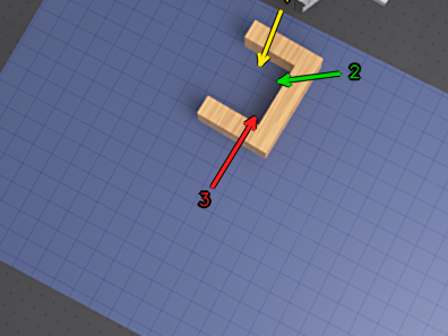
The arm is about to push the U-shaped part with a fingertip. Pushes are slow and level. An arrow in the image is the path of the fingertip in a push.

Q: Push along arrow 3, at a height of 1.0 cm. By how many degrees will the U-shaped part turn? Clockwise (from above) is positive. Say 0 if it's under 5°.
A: 0
